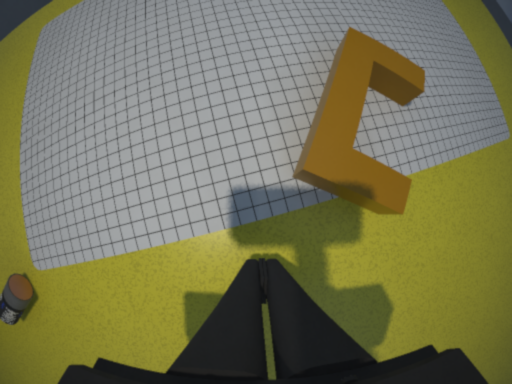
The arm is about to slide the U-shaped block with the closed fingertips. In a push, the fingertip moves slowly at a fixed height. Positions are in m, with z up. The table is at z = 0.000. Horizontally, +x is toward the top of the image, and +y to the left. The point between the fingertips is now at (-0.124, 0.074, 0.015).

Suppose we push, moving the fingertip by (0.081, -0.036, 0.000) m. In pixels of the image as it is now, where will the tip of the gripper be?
(326, 117)

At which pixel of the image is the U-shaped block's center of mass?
(360, 110)

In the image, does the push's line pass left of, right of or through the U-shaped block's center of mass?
Left of it

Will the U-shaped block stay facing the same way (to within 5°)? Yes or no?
No

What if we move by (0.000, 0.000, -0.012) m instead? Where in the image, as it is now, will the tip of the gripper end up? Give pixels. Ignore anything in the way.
(260, 264)

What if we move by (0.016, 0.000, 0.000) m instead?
(261, 238)
